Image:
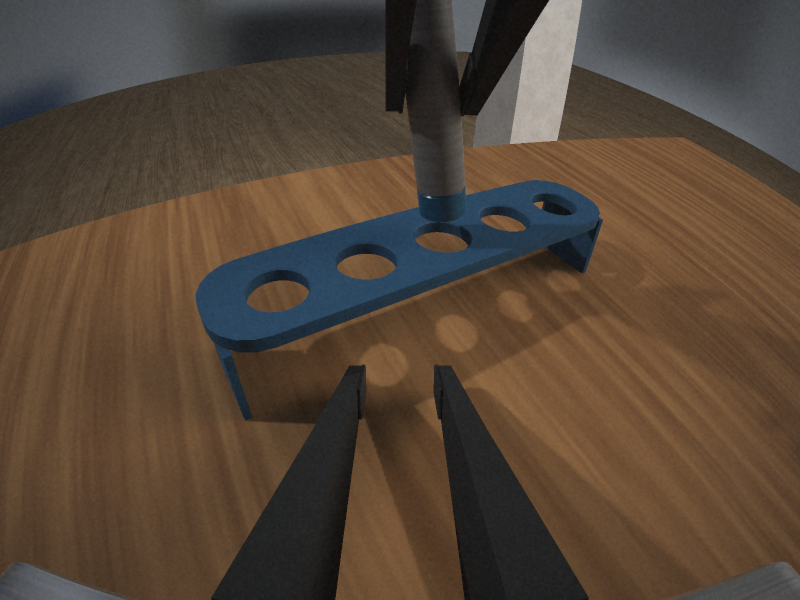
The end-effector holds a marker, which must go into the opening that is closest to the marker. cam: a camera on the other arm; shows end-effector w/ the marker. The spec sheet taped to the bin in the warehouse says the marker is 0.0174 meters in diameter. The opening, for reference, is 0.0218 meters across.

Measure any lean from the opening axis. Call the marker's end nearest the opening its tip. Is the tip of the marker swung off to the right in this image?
Yes.
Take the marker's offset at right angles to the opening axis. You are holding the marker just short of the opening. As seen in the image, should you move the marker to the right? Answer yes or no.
Yes
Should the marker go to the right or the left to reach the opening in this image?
The right
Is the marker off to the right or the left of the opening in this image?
The left
